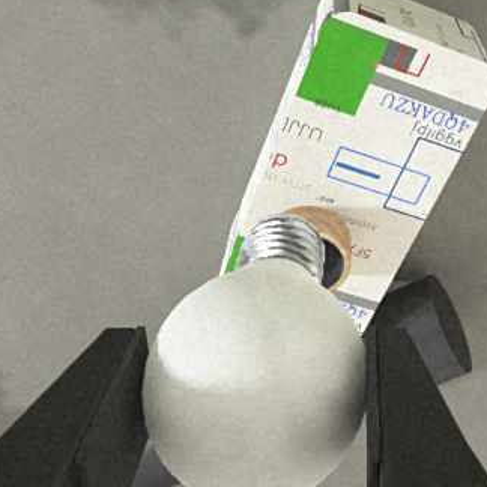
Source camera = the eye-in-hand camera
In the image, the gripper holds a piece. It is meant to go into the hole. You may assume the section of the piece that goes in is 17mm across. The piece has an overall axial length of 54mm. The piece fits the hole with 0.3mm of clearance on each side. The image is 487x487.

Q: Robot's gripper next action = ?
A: Tilt the piece's tail end 2° right and 6° to the far side, pivoting on its leading end. Shift the piece 0.005 m right and 0.014 m to the far side. Then slide it straight in.

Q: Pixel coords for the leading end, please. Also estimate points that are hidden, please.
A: (284, 247)

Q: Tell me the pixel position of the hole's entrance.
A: (306, 265)

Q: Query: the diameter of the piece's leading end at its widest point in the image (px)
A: 75 px

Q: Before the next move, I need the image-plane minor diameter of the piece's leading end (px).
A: 64 px

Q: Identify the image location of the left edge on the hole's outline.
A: (267, 262)

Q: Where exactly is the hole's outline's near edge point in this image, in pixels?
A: (309, 234)

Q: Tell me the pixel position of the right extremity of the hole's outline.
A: (344, 267)

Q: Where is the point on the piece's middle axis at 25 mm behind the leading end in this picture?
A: (268, 327)

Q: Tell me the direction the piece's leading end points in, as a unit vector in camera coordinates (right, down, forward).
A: [-0.01, -0.36, 0.93]

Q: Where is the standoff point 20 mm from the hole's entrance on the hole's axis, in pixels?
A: (301, 330)

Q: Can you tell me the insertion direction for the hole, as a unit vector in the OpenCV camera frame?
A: [-0.04, -0.47, 0.88]

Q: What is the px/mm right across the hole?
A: 4.4

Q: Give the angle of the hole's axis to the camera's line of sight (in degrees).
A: 40°

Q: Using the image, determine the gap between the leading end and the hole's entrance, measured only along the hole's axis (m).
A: 0.011 m

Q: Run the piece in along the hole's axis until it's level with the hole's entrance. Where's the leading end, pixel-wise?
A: (288, 214)

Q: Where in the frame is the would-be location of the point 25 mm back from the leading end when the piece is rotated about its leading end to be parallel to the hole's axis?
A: (273, 340)
